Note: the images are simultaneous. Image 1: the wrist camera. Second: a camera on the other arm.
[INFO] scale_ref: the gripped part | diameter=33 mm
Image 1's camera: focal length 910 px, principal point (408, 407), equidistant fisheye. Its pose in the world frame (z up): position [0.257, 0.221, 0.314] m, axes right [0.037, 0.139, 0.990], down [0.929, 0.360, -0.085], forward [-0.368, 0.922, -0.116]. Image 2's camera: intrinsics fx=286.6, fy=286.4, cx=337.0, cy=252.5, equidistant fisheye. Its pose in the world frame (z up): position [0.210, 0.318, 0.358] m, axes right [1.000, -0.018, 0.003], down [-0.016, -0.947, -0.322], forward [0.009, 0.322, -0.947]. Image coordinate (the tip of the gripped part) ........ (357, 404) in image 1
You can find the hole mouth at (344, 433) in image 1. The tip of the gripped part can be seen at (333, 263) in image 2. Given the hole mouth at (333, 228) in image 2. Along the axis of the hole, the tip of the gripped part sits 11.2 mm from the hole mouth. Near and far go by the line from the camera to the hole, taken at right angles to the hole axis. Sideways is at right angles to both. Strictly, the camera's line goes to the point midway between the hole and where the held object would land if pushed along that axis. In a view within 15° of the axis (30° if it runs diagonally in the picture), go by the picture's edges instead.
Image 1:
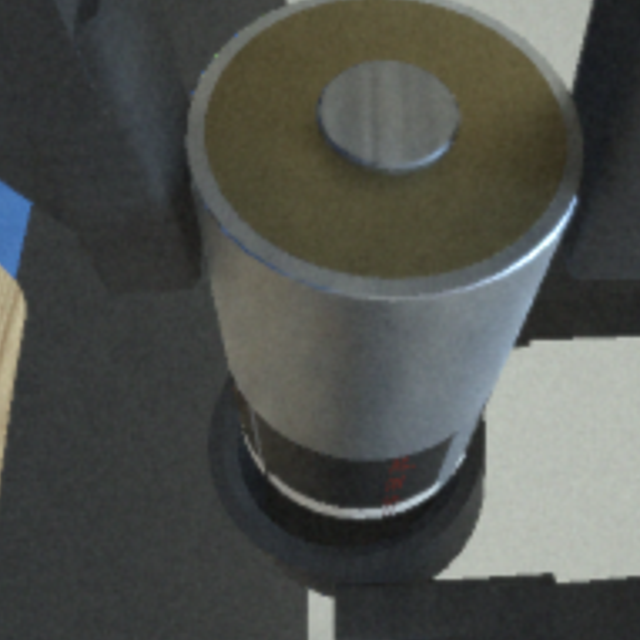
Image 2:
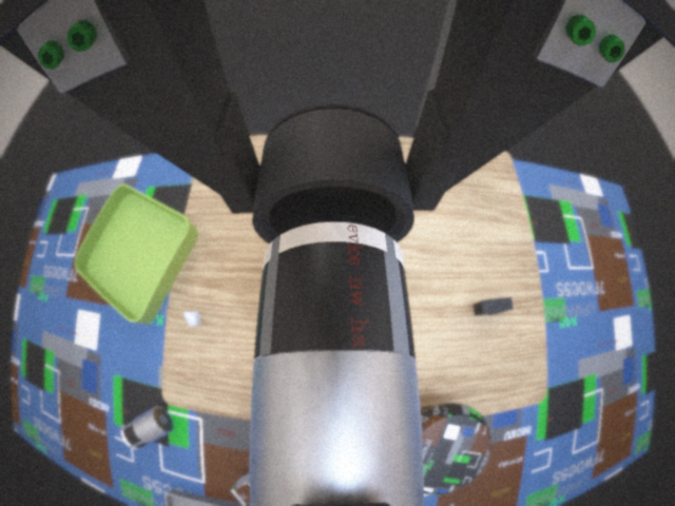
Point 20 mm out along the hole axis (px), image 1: (322, 382)
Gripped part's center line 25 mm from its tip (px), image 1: (366, 322)
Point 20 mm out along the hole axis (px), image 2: (334, 302)
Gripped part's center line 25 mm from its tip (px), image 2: (334, 369)
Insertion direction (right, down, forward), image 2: [-0.02, -0.92, 0.38]
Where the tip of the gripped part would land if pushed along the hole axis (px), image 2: (332, 222)
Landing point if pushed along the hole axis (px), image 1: (367, 431)

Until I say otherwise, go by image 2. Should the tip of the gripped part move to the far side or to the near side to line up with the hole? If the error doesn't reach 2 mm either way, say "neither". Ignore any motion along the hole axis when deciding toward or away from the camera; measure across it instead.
Far side

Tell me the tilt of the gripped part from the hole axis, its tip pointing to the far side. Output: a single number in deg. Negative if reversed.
9
